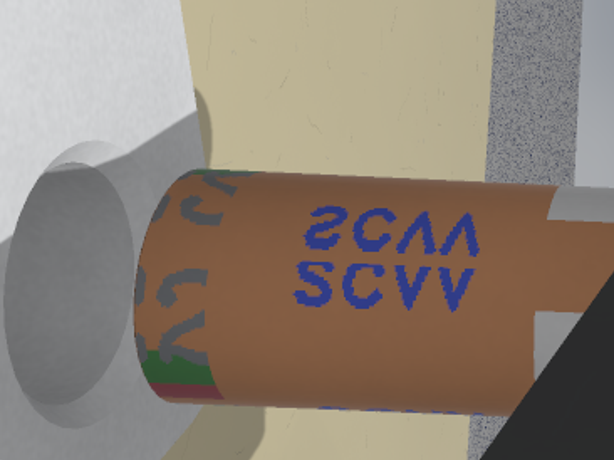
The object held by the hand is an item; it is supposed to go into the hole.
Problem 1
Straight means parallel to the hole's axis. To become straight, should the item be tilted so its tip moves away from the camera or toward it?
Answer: It should be tilted so its tip moves away from the camera.
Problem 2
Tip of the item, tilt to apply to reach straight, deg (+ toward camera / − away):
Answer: -2°
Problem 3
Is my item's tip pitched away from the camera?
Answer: No.
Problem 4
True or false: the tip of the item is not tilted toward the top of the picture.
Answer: False
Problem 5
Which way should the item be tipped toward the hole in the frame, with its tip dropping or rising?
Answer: dropping
